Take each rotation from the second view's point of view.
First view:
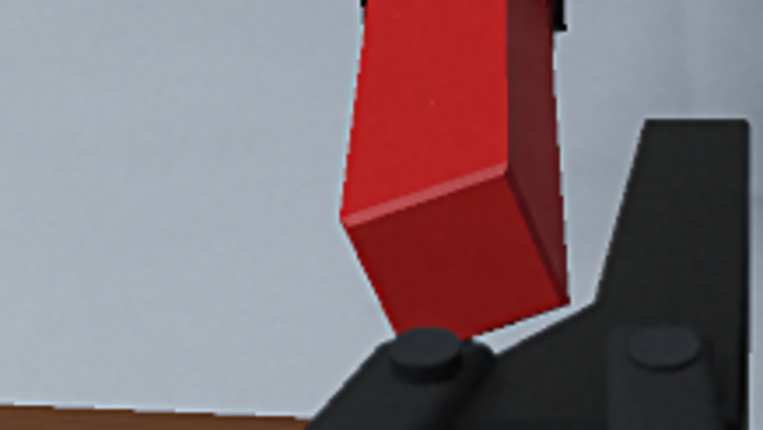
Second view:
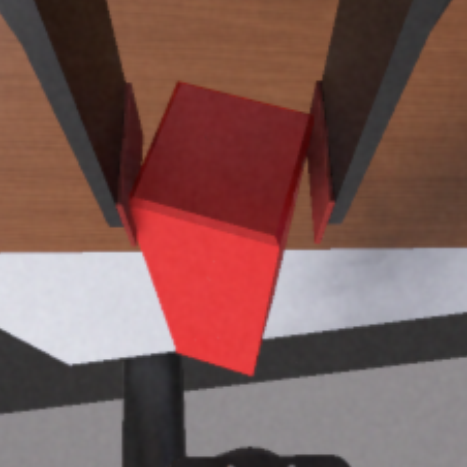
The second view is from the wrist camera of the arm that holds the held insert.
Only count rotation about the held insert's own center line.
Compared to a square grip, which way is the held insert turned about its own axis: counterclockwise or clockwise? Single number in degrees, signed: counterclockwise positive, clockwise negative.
-18

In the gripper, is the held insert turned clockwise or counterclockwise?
clockwise
